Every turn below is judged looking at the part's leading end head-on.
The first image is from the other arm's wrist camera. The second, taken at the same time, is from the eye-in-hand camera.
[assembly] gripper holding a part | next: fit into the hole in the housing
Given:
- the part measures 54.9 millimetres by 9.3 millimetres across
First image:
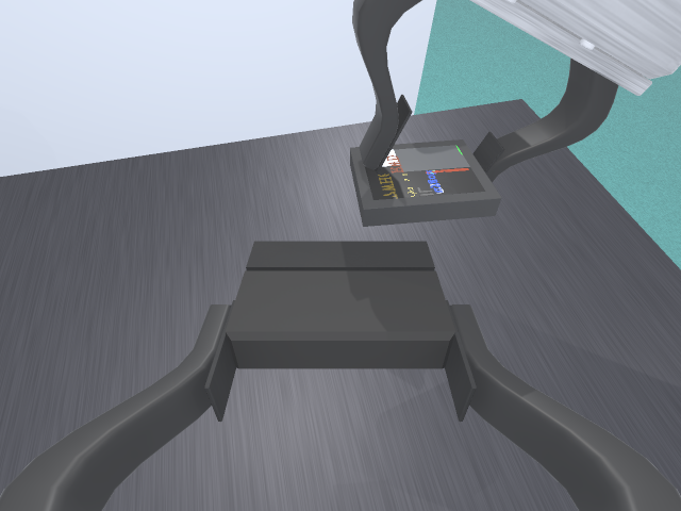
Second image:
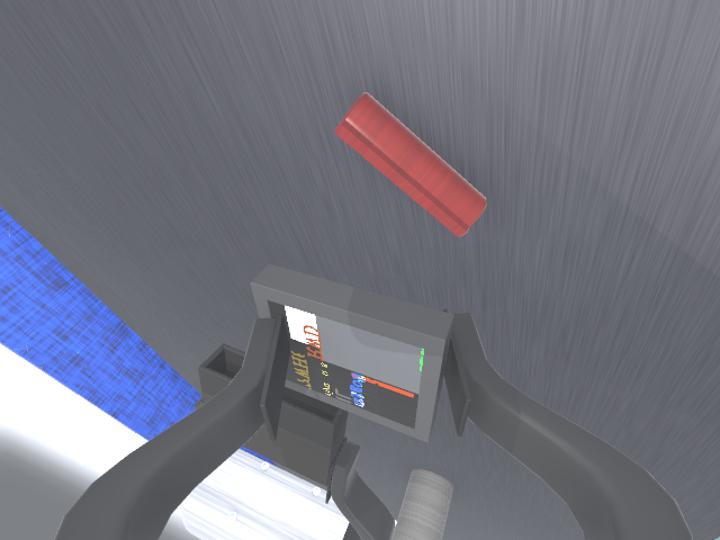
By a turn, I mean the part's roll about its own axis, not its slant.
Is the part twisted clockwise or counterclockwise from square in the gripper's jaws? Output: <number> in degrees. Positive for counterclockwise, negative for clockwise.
25
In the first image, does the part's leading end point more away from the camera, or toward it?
toward
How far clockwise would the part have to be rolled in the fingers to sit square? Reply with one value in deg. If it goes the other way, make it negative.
25
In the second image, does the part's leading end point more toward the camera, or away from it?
away
